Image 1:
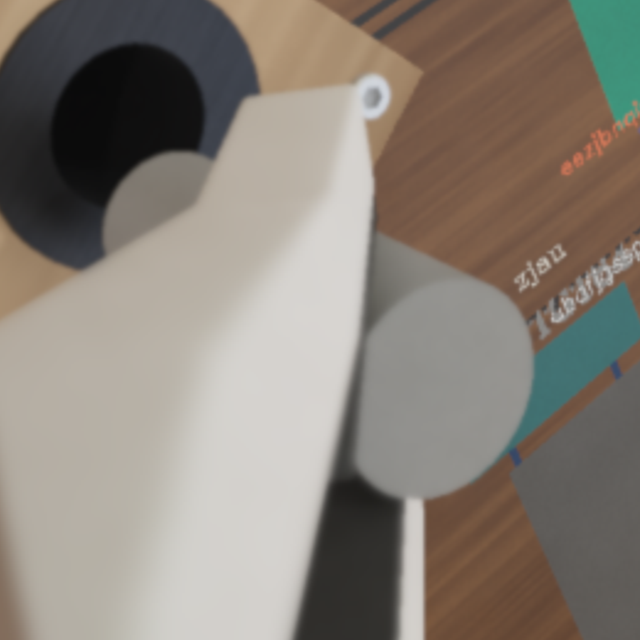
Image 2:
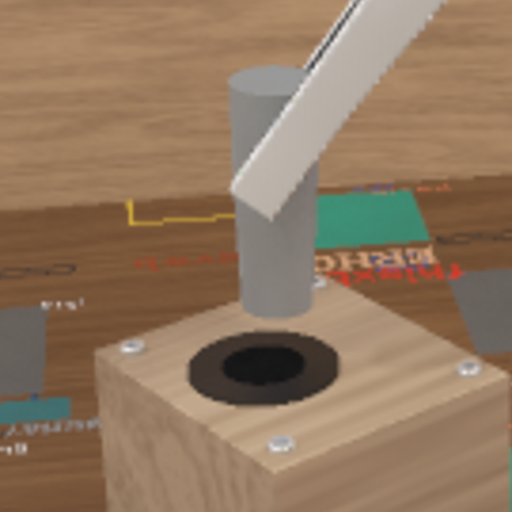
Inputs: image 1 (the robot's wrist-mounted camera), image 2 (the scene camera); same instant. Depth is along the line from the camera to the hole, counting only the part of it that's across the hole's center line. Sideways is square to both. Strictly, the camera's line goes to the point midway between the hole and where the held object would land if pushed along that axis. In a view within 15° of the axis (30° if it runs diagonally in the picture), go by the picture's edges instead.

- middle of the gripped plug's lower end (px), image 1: (171, 224)
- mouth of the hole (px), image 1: (129, 126)
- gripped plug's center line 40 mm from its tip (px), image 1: (409, 369)
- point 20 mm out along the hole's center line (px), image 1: (232, 175)
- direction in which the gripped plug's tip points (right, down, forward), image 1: [-0.55, -0.15, 0.82]
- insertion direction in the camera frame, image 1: [-0.58, -0.13, 0.80]
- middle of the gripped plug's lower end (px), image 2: (277, 303)
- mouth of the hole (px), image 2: (263, 364)
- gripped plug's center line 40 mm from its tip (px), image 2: (274, 103)
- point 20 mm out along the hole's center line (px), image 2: (258, 267)
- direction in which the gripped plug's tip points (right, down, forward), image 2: [-0.03, 0.91, 0.41]
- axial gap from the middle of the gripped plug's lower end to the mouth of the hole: 9.5 mm
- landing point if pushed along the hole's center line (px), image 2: (279, 348)
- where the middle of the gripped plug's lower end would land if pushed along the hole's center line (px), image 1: (125, 198)
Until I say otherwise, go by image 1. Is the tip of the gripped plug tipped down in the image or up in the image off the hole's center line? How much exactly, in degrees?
up, 1°
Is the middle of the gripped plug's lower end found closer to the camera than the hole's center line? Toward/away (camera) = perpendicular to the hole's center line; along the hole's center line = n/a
no
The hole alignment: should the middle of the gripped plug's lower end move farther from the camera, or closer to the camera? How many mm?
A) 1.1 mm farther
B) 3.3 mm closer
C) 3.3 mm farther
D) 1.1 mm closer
B
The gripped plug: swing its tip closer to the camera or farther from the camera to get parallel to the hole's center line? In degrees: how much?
closer, 1°
